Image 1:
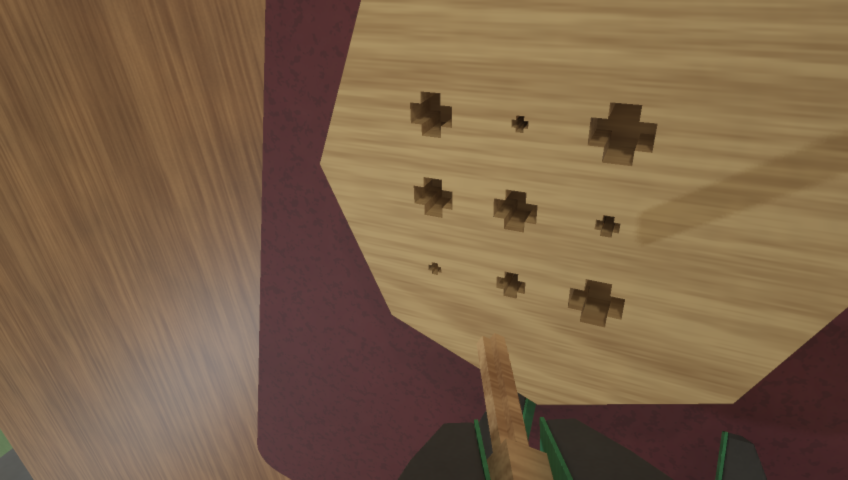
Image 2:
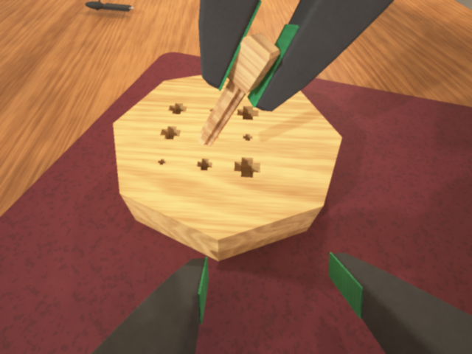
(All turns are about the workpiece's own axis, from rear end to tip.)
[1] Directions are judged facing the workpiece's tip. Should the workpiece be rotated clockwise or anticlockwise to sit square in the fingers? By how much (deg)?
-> Clockwise, 30.4 deg

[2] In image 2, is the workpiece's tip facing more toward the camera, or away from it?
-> Away
